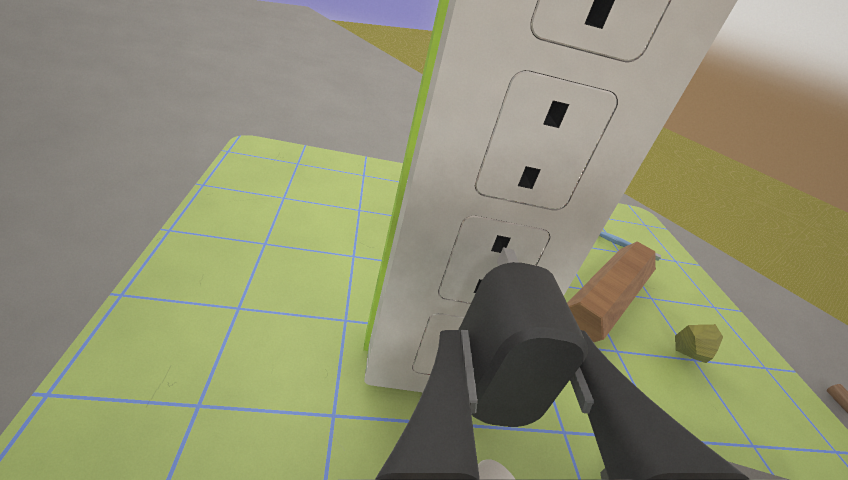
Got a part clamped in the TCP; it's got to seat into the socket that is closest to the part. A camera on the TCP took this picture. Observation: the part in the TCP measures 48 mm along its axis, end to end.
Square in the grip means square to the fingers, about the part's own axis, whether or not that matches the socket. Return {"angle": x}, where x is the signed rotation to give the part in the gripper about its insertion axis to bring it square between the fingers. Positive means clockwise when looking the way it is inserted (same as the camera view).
{"angle": -16}

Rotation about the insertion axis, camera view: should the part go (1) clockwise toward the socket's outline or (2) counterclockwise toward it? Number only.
2

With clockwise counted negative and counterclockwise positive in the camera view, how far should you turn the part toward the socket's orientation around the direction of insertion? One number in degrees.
+3°

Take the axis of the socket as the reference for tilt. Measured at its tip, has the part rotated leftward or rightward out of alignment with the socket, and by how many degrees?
Leftward, 4°
